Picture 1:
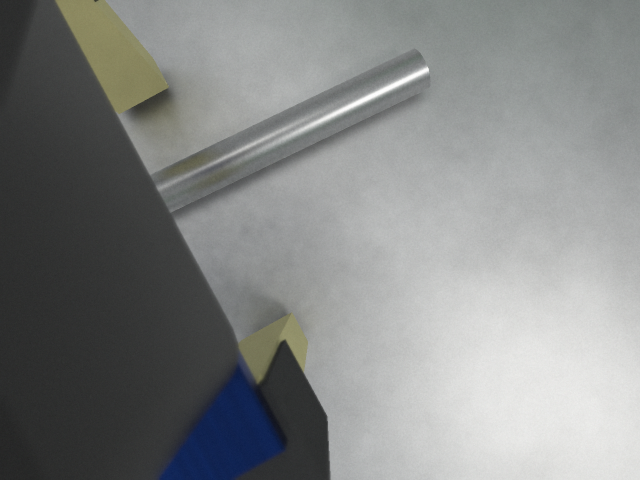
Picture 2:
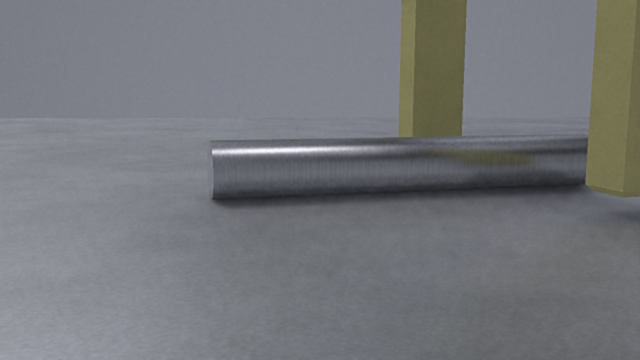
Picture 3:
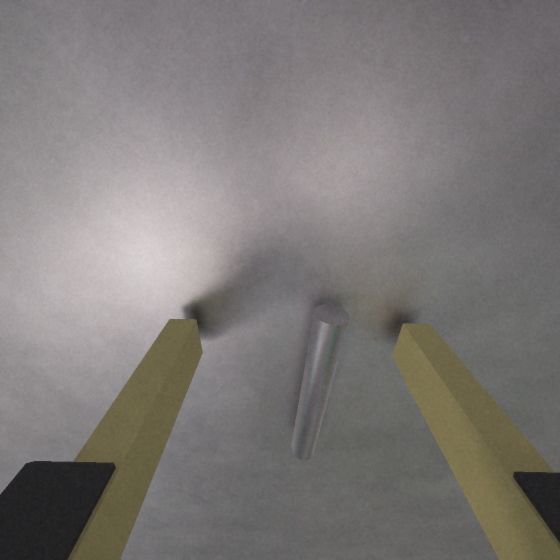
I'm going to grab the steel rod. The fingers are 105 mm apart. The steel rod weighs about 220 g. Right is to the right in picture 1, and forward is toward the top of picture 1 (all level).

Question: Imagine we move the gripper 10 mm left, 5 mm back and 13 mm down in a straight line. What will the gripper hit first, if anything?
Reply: The table
